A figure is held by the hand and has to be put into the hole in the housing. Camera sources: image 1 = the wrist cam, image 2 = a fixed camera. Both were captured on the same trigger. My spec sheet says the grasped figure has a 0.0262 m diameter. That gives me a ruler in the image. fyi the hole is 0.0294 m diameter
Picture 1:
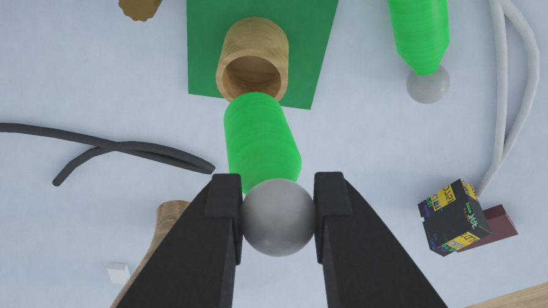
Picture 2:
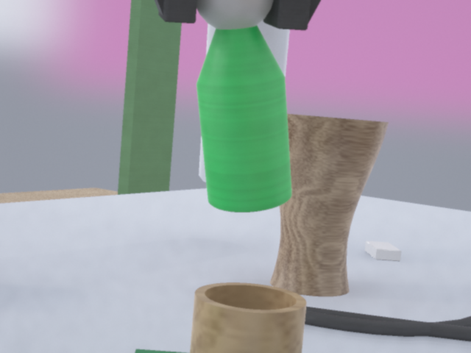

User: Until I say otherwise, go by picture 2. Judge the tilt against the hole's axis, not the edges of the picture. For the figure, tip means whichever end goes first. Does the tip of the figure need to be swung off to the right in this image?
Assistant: No.

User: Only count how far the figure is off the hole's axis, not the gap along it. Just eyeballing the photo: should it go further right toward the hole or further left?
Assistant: It should go further right.

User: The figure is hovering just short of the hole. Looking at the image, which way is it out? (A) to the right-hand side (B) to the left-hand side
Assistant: B

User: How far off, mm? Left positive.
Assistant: 3 mm

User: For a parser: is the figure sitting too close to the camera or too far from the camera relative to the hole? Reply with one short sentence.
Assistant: It is too close to the camera.

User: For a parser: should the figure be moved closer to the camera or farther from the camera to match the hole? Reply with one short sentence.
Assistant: It should be moved farther from the camera.

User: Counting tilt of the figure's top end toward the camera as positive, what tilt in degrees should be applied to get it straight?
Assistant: -13°

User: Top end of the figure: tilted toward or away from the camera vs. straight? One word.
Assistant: toward
